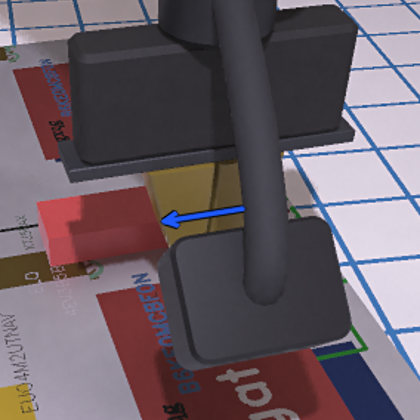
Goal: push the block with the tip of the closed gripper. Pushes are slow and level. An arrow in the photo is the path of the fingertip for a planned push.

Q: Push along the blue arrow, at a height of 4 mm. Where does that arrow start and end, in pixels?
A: From (242, 208) to (164, 221)

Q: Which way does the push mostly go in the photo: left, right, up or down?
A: left

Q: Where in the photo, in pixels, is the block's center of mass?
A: (119, 221)

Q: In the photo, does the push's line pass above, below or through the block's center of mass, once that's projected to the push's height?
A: Through it

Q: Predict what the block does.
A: It slides along with almost no turn.
